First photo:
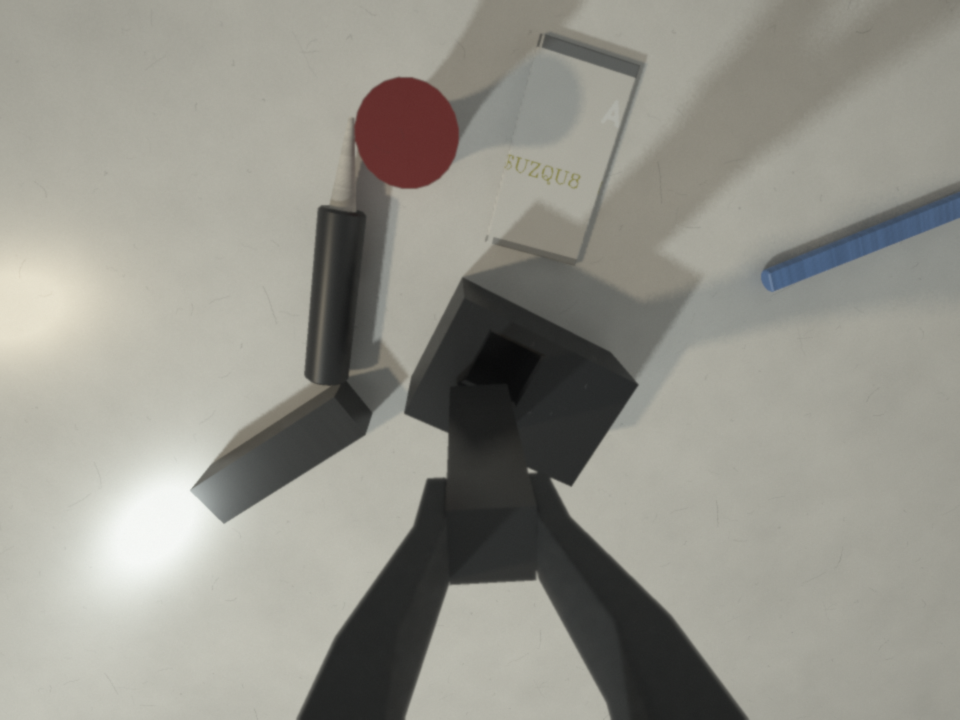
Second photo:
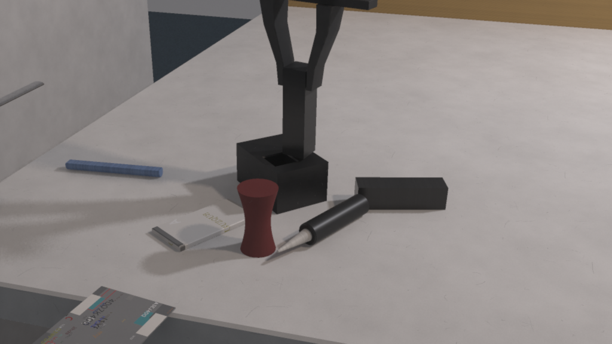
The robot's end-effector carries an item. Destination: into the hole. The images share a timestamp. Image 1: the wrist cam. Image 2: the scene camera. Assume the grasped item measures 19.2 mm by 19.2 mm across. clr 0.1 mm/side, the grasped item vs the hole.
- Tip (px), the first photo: [479, 411]
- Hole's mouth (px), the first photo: [503, 369]
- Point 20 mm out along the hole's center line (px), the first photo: [509, 392]
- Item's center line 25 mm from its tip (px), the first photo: [482, 446]
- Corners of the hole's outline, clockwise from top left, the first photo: [491, 332], [542, 356], [514, 403], [465, 381]
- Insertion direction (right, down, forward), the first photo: [-0.05, -0.34, 0.94]
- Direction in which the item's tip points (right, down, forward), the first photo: [-0.04, -0.31, 0.95]
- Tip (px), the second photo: [298, 151]
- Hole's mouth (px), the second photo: [280, 158]
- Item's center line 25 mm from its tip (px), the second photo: [299, 122]
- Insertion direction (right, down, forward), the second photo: [-0.03, 0.90, 0.43]
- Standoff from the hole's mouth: 2.8 mm
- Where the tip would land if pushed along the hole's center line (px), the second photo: [298, 155]
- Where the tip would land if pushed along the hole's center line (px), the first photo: [478, 407]
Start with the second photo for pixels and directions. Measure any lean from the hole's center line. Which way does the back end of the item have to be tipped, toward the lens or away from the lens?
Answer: Away from the lens
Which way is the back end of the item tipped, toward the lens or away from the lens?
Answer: Toward the lens
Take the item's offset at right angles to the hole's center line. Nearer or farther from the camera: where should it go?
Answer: nearer
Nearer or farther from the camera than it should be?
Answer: farther
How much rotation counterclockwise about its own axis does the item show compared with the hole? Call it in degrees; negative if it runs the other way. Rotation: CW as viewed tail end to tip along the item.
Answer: 29
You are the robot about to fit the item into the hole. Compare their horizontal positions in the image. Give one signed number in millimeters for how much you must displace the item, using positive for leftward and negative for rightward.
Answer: +14.6 mm
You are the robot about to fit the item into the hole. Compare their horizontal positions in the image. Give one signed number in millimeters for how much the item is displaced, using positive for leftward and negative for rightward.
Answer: -14.6 mm
